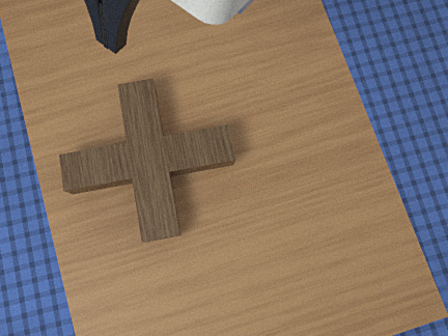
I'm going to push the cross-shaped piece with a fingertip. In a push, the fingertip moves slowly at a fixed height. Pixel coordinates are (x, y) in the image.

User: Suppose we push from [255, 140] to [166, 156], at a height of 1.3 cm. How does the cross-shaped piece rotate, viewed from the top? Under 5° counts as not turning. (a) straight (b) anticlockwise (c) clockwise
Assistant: a
